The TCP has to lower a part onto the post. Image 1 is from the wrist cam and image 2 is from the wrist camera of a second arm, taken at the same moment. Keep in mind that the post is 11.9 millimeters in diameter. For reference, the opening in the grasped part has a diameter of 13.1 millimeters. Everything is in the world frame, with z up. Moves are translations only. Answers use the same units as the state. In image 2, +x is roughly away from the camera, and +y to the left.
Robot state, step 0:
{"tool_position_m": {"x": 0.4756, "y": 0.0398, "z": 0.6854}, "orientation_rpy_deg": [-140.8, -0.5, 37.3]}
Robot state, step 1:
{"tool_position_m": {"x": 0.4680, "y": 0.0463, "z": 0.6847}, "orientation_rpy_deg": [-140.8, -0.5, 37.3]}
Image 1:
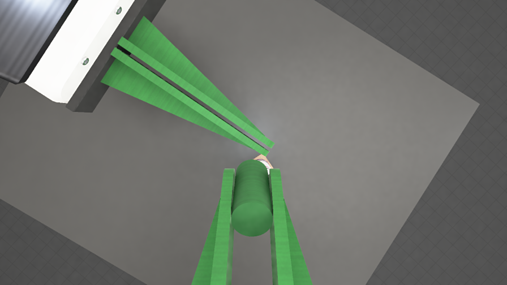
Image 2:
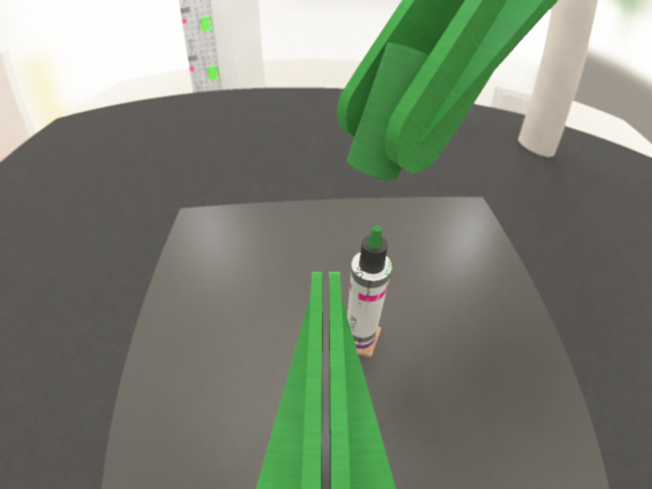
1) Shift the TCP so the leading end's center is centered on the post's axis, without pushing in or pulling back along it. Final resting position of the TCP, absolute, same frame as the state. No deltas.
{"x": 0.4826, "y": 0.0405, "z": 0.6847}

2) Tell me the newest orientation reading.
[-140.8, -0.5, 37.3]

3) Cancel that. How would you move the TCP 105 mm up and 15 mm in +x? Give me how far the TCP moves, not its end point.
{"x": 0.0150, "y": 0.0000, "z": 0.1050}
